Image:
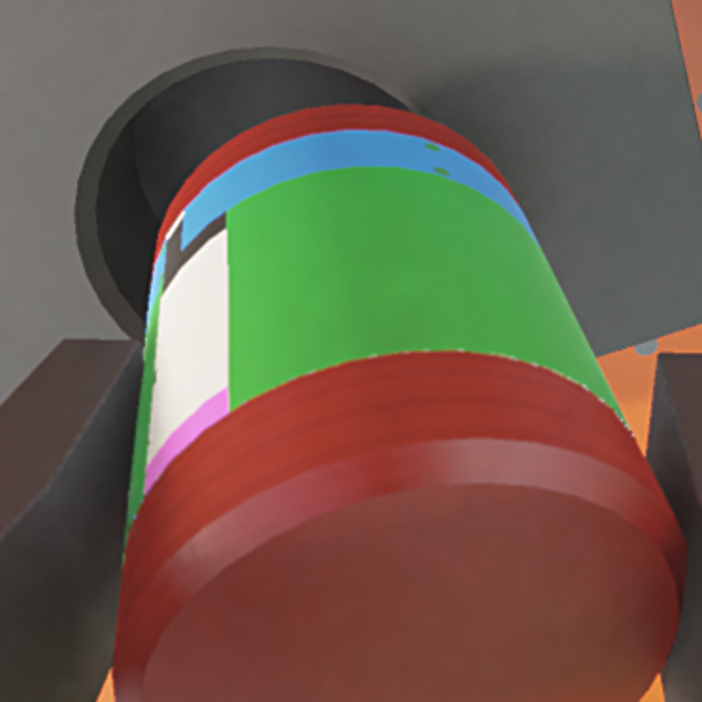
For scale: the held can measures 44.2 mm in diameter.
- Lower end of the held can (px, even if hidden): (347, 266)
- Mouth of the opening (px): (285, 241)
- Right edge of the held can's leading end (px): (503, 270)
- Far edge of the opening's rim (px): (274, 388)
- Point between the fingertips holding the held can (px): (402, 446)
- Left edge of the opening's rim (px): (92, 222)
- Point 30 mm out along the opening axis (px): (263, 383)
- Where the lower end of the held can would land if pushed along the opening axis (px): (347, 241)

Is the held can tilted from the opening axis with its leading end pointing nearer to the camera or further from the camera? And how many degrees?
2° nearer

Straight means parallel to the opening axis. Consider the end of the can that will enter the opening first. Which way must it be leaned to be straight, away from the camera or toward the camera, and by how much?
Away from the camera, 2°

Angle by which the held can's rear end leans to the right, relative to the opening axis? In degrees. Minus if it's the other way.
+7

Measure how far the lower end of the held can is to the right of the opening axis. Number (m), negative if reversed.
+0.0078
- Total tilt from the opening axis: 7°
